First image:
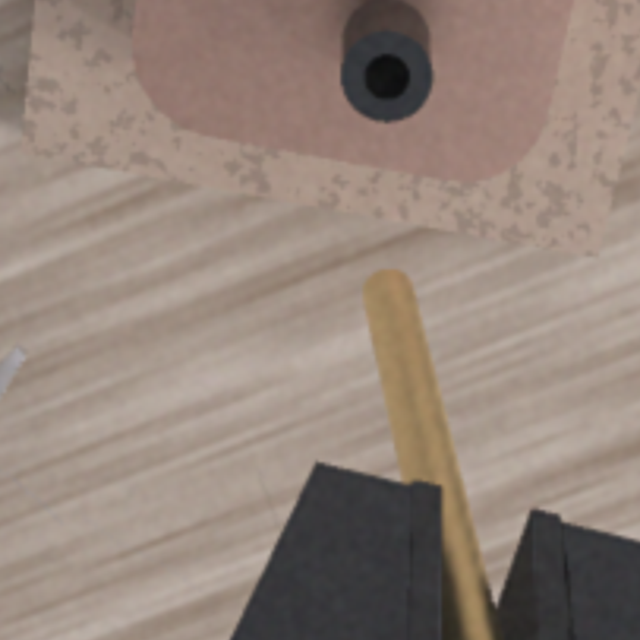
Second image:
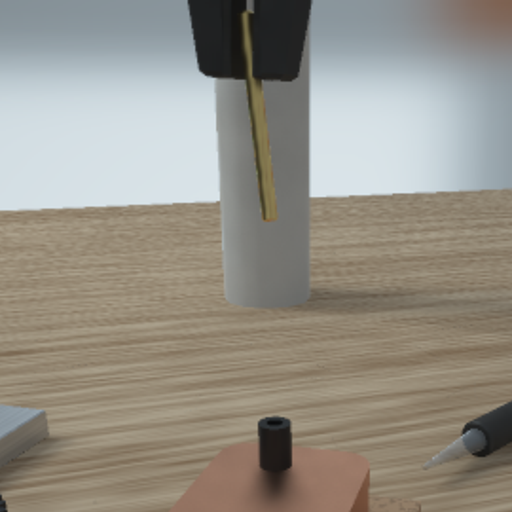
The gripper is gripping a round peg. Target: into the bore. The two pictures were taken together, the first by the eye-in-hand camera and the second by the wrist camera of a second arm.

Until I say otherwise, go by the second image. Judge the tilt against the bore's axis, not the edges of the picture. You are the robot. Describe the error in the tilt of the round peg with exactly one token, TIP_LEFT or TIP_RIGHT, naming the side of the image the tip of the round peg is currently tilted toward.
TIP_RIGHT

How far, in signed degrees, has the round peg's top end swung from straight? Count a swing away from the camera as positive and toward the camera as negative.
+8.8°
